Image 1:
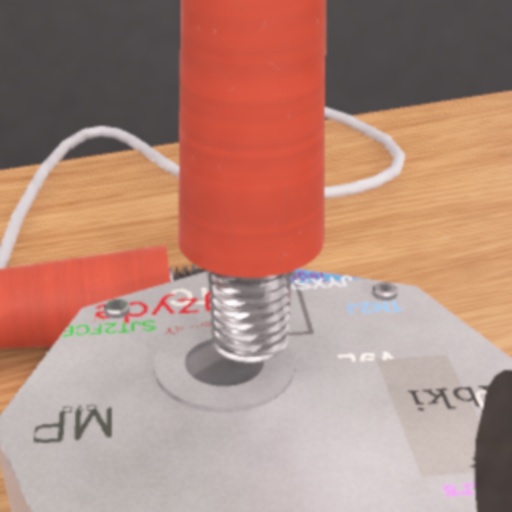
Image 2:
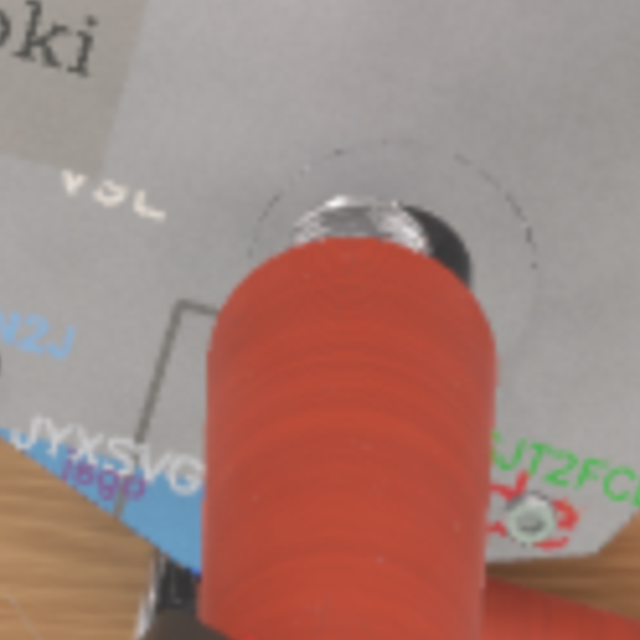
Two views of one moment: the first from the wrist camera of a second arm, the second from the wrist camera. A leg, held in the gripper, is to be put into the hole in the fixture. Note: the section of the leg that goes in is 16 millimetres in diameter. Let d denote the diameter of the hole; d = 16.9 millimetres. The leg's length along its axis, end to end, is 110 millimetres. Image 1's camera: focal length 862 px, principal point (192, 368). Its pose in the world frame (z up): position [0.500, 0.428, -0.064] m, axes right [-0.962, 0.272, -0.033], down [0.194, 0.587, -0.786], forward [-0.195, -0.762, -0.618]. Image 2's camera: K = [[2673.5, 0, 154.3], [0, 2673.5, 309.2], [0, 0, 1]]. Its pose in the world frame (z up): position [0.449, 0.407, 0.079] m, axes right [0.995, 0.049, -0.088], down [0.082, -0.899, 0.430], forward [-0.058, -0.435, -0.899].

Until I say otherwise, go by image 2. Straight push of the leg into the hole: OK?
Not yet. Move the leg 4 mm to the right and 5 mm further from the camera. Then push it straight in.
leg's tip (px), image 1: (249, 340)
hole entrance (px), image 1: (224, 361)
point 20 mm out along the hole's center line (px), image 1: (223, 281)
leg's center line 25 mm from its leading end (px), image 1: (250, 232)
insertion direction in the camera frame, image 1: [0.03, 0.79, 0.62]
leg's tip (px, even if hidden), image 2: (356, 263)
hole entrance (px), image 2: (391, 278)
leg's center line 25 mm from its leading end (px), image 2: (351, 375)
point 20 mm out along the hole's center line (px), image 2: (390, 363)
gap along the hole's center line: 8 mm
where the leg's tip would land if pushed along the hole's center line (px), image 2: (358, 231)
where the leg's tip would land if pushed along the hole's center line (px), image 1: (249, 371)
